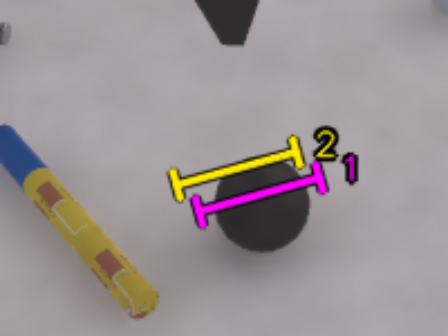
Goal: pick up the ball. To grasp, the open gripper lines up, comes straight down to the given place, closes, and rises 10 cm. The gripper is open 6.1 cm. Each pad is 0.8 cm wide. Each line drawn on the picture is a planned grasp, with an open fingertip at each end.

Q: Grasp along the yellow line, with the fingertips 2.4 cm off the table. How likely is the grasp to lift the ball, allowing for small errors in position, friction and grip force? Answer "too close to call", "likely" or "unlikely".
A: unlikely
